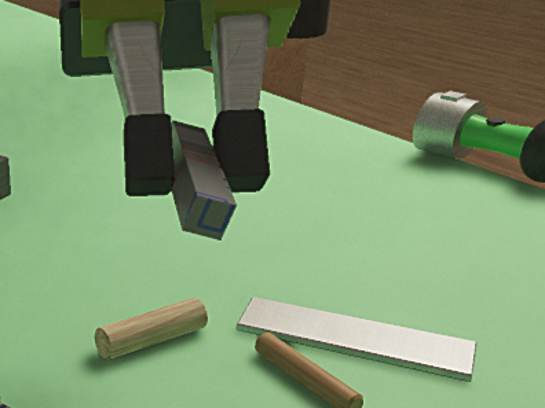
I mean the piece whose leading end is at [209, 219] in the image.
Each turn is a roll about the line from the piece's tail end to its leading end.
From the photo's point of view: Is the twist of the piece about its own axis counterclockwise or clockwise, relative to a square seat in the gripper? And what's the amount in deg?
18.3° clockwise

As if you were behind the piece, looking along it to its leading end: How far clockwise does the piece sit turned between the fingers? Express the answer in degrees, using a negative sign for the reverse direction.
-18.3

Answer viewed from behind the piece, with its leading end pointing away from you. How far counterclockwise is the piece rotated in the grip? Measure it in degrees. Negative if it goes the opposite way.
18.3

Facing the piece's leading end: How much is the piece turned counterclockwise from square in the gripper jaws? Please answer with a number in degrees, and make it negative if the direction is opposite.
-18.3
